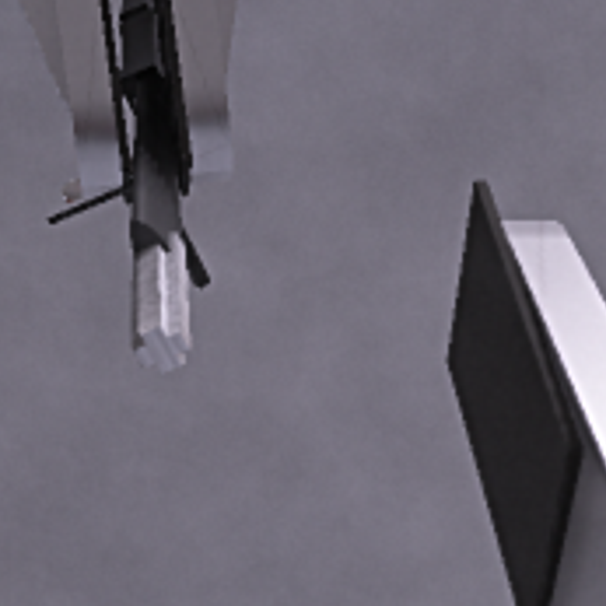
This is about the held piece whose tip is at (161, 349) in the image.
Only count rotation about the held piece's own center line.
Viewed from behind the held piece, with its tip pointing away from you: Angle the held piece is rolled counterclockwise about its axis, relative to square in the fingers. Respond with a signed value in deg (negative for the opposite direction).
-19
